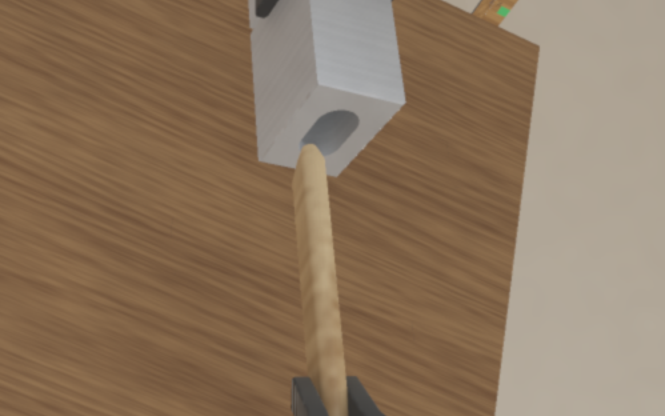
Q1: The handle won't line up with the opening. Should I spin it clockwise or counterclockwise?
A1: Spin it 15° clockwise.
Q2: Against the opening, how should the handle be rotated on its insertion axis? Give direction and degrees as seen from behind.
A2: Clockwise 15°
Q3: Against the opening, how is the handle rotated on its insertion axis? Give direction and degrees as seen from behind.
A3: Anticlockwise 15°
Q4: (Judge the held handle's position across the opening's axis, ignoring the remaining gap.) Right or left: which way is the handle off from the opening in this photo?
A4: It's off to the left.
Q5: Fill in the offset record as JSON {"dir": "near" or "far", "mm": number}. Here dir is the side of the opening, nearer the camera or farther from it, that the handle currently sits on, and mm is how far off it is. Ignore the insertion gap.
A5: {"dir": "near", "mm": 6.2}
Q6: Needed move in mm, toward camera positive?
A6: -6.2 mm
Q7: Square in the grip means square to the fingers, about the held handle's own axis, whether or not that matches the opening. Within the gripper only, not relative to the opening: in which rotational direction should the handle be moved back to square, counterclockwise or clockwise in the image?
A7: Counterclockwise
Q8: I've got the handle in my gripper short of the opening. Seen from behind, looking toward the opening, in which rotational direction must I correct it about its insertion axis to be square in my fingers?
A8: Counter-clockwise
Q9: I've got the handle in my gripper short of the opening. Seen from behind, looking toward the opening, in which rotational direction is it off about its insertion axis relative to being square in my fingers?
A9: Clockwise
